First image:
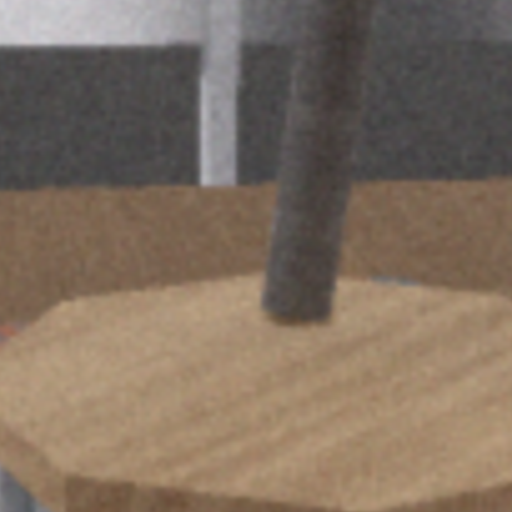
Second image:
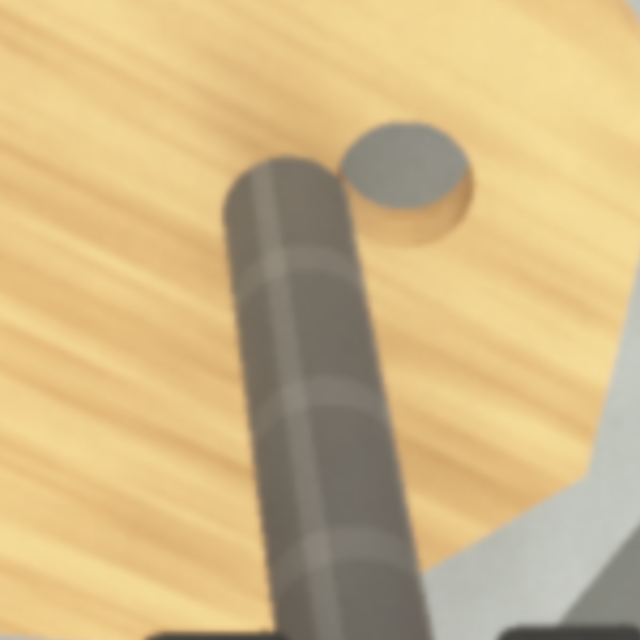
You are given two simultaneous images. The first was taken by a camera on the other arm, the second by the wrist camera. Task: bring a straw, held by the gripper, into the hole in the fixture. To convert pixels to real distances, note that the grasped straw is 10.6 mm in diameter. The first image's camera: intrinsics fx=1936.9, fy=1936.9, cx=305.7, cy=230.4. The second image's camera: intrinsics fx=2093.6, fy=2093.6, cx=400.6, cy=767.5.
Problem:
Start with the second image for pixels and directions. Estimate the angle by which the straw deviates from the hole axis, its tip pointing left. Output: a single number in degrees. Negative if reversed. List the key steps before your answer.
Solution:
Tip at (286, 212)
30 mm back along its center line: (324, 452)
If it were straight, that would be at (275, 418)
The difference has a component of 48.7 px right
At about 13.78 px/mm, that's 48.7 / 13.78 = 3.5 mm
Its rear end leans asin(3.5 / 30) = 7° that way, so its tip points left
=> 7

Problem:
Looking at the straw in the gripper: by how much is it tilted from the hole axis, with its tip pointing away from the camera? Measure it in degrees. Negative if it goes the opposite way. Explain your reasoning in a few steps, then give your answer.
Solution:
Tip at (286, 212)
30 mm back along its center line: (324, 452)
If it were straight, that would be at (275, 418)
The difference has a component of 36.1 px farther from the camera
At about 11.5 px/mm, that's 36.1 / 11.5 = 3.1 mm
Its rear end leans asin(3.1 / 30) = 6° that way, so its tip points closer to the camera
=> -6

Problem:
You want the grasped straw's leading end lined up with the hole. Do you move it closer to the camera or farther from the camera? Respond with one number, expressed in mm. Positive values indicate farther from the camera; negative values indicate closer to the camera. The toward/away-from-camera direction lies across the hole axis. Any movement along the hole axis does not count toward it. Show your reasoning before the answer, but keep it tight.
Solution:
The second image: tip at (286, 212), hole at (405, 186)
The first image: tip at (295, 311), hole at (301, 315)
Let g be the gap along the axis, d the offset away from the second image's camera, and s the offset to the right in the second image
s ≈ -9.8 mm
In the second image it looks 1.8 mm out along the axis: 0.47 g + 0.88 d + 0.05 s = 1.8
In the first image it looks 0.6 mm out along the axis: 0.95 g - 0.04 d + 0.3 s = 0.6
Solving: g = 3.8 mm, d = 0.6 mm
=> -0.6
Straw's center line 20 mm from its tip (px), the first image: (315, 178)
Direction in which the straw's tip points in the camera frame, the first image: [-0.14, 0.98, 0.16]
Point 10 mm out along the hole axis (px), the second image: (407, 246)
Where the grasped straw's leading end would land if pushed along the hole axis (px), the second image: (287, 190)
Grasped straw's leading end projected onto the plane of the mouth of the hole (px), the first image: (295, 335)

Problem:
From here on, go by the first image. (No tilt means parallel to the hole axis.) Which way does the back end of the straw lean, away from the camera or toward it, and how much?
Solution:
Away from the camera, 6 degrees.

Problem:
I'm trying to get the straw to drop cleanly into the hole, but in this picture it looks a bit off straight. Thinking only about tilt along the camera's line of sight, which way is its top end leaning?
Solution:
Away from the camera
